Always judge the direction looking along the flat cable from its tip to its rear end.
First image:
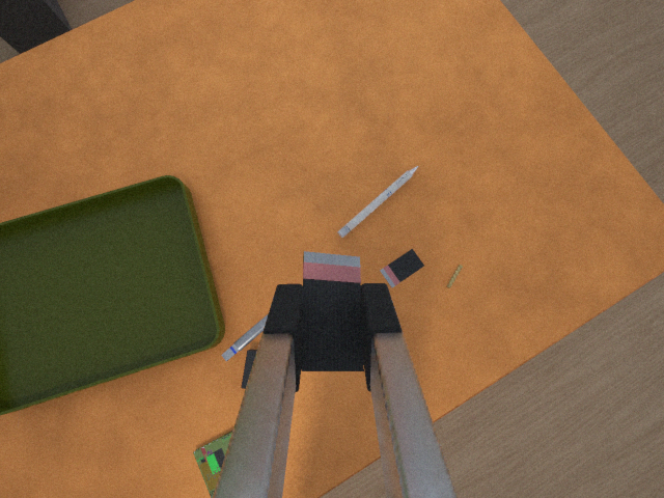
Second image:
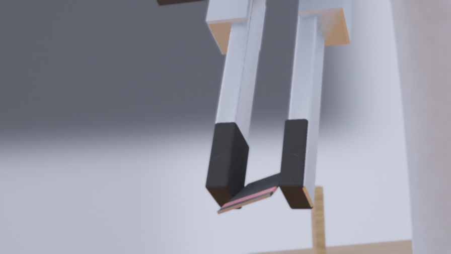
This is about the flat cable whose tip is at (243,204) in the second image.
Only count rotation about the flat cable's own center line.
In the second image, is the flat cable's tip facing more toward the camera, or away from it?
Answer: toward
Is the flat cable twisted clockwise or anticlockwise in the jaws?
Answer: anticlockwise
